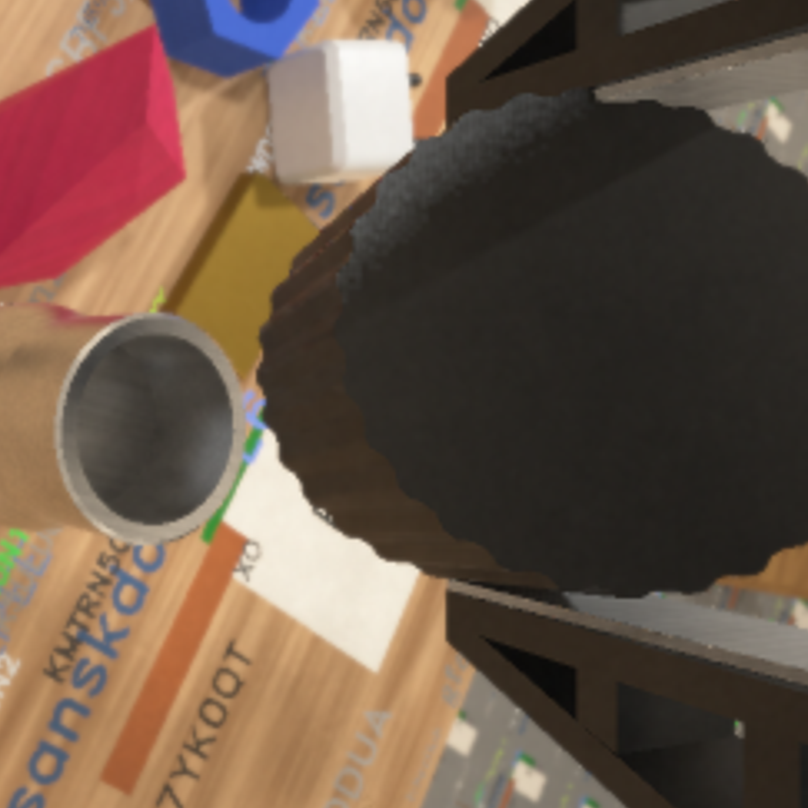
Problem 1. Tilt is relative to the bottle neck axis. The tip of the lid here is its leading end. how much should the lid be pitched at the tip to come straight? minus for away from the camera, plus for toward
+29°
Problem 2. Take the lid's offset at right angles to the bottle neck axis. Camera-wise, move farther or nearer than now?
Nearer
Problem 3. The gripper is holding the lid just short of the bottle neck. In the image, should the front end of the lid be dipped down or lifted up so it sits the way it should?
up
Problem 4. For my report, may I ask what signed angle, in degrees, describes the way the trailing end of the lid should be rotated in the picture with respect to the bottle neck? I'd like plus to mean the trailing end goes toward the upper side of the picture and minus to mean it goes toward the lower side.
-8°
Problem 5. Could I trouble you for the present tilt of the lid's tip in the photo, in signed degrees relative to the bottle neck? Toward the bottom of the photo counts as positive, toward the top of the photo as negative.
+8°
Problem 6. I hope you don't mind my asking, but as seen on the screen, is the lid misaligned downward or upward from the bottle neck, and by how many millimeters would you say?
Upward, 6.6 mm
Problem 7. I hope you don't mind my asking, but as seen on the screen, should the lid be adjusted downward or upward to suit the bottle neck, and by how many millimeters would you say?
Downward, 6.6 mm
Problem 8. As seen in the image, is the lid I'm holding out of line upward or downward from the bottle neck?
upward
